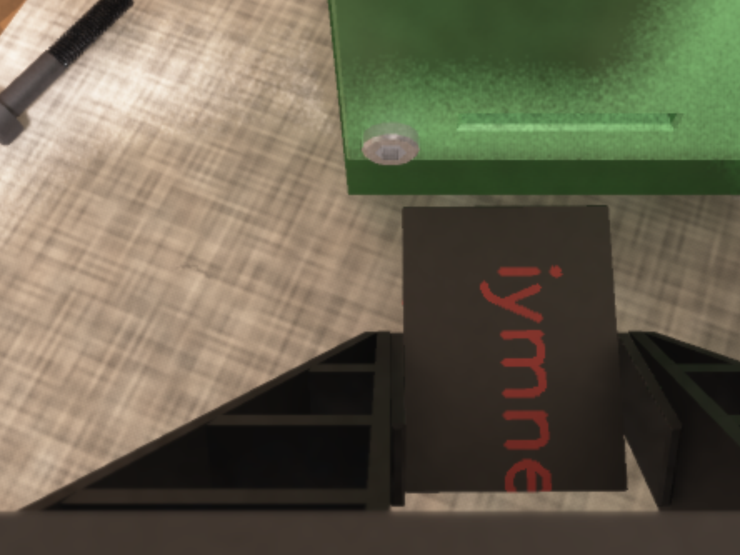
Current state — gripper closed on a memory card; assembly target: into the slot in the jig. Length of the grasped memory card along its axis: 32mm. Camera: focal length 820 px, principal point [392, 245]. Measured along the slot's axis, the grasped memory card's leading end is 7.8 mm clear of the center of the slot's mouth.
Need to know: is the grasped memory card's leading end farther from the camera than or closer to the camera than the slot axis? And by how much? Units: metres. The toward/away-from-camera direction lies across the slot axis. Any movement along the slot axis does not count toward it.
0.005 m farther
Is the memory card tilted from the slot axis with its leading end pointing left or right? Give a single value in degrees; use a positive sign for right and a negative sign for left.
2
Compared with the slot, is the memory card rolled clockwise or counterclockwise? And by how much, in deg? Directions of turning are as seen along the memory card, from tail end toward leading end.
0°
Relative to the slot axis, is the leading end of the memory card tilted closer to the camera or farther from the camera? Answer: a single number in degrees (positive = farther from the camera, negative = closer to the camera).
-12
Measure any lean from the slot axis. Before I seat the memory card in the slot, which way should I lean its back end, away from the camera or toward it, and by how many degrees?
Toward the camera, by 12 degrees.
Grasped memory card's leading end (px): [504, 207]
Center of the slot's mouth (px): [568, 122]
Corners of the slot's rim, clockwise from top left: [462, 116], [678, 116], [671, 128], [460, 128]
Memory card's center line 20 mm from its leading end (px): [510, 380]
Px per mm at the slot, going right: 8.9
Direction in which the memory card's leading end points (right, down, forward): [-0.01, -0.98, 0.22]
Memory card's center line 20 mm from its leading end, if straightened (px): [514, 373]
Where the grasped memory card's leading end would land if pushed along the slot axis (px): [500, 150]
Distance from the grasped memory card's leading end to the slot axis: 0.009 m
